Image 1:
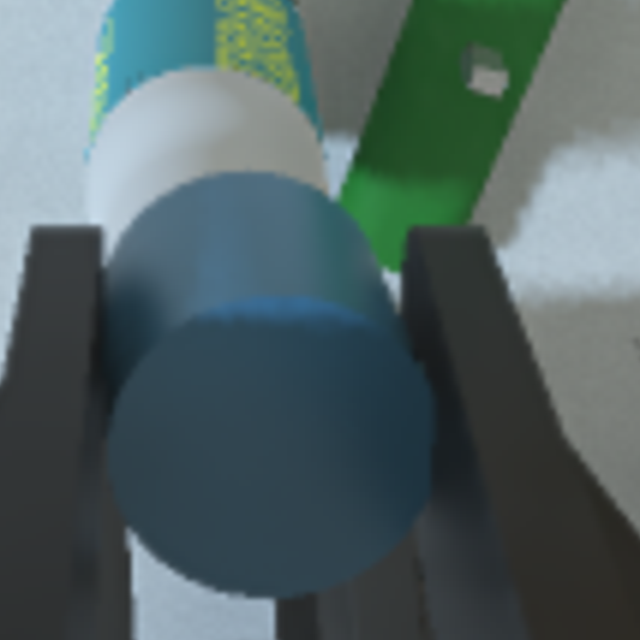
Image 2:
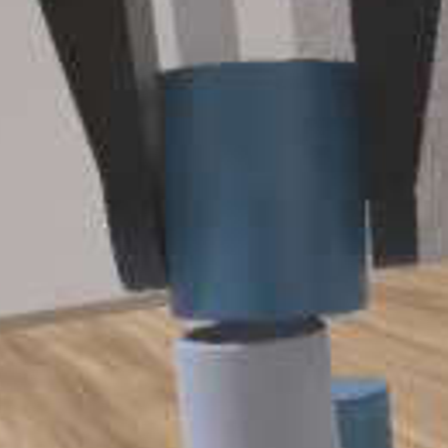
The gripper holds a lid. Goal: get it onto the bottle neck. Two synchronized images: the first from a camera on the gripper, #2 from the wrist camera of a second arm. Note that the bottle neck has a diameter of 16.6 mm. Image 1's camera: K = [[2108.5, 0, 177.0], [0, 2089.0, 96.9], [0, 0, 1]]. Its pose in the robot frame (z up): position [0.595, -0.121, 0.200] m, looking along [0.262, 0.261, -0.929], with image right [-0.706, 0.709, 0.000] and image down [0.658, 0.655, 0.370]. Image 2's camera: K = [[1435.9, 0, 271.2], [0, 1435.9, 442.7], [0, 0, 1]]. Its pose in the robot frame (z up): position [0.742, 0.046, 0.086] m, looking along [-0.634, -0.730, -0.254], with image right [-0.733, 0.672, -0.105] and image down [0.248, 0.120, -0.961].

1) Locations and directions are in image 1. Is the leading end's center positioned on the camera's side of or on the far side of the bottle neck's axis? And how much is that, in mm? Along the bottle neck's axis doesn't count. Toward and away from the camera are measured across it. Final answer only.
camera's side, 0.7 mm
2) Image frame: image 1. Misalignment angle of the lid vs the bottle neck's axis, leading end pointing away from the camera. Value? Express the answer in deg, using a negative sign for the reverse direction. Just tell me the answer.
+5
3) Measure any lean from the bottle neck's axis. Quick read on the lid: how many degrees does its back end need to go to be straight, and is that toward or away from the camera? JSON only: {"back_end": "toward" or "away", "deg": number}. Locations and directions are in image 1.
{"back_end": "away", "deg": 5}
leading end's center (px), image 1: (241, 302)
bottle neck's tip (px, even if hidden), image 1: (210, 303)
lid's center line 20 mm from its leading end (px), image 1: (267, 417)
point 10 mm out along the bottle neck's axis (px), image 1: (212, 368)
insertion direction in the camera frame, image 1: [0.00, -0.37, 0.93]
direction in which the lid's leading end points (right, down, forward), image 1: [-0.05, -0.28, 0.96]
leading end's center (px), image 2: (269, 312)
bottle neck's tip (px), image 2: (249, 330)
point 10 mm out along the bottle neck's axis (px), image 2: (238, 235)
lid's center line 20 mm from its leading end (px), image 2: (260, 119)
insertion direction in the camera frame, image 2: [0.11, 0.96, 0.25]
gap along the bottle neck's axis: 1.6 mm
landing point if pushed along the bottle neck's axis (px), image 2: (271, 326)
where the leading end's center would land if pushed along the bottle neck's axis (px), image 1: (240, 293)
